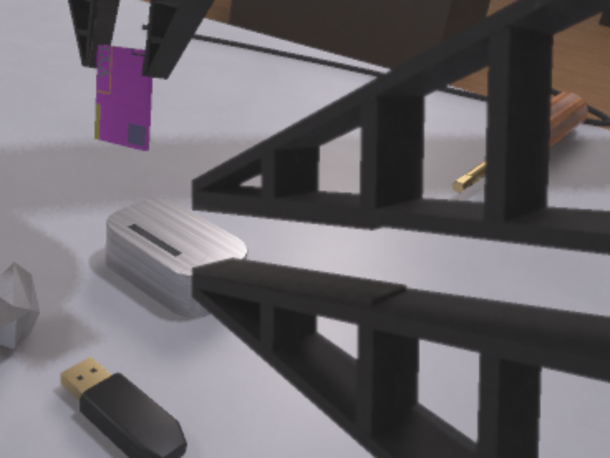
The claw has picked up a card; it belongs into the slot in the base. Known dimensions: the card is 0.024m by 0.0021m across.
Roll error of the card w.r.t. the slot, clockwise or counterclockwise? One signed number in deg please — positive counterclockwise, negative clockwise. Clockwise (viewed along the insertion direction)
2
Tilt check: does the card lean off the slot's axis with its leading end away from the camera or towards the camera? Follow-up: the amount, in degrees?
towards, 15°
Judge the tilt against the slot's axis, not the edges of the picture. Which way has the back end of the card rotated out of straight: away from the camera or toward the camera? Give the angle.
Away from the camera, 15°
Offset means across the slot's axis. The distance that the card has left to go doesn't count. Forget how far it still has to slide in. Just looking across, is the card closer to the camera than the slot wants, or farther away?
closer
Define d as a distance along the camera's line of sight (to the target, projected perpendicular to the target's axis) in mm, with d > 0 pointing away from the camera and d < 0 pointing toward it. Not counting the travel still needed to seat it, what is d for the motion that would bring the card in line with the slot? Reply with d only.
10.4
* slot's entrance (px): (154, 239)
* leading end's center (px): (120, 144)
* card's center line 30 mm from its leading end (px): (124, 53)
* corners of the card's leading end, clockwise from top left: (94, 139), (98, 138), (149, 150), (144, 151)
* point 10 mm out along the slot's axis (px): (155, 216)
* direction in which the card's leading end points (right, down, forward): [-0.05, 0.97, 0.22]
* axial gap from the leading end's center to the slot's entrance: 43.2 mm
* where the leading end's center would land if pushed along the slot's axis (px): (115, 253)
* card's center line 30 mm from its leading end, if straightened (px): (124, 58)
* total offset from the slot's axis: 17.2 mm
